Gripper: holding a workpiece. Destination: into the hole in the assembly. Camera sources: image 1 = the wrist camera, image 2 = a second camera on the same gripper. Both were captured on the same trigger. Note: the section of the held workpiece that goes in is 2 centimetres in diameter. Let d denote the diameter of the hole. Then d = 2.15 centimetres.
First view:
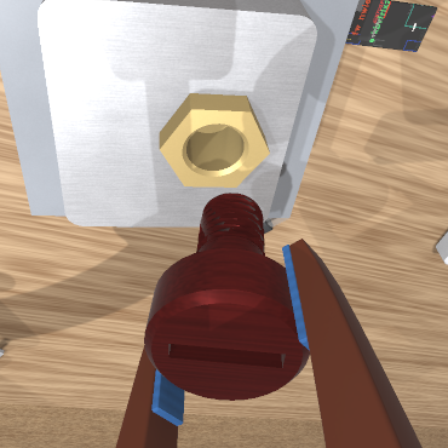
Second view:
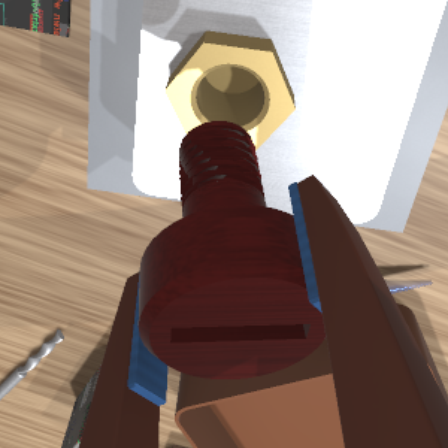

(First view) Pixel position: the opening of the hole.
(215, 151)
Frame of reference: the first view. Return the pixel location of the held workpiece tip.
(232, 216)
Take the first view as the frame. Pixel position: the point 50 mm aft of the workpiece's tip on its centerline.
(226, 348)
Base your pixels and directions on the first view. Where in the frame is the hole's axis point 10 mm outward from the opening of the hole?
(218, 169)
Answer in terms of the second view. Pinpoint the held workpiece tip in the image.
(216, 148)
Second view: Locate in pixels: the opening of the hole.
(229, 100)
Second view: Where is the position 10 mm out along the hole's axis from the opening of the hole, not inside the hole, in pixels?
(228, 115)
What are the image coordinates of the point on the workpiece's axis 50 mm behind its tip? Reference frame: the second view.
(239, 323)
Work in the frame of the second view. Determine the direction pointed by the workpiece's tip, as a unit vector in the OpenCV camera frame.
[-0.08, -0.60, 0.79]
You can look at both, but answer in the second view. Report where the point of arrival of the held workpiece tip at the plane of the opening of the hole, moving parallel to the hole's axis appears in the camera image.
(222, 94)
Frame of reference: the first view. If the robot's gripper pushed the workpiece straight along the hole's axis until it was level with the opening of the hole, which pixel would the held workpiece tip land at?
(221, 155)
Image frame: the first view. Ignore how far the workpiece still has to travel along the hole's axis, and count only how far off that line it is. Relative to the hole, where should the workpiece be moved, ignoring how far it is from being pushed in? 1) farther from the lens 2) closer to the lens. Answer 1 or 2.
2
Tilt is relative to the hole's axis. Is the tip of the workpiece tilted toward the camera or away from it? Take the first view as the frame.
away
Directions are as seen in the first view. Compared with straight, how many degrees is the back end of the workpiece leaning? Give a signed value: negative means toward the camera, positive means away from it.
-11°
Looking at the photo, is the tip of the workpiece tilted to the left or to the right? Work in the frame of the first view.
To the right.
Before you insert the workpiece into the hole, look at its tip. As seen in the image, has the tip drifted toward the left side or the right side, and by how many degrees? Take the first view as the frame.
The right side, 7 degrees
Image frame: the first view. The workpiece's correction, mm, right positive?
-2.0 mm
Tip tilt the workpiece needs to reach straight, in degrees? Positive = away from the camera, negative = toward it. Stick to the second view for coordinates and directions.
+9°
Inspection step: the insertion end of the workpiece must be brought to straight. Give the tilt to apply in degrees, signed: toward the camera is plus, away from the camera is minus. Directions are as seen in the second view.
-9°
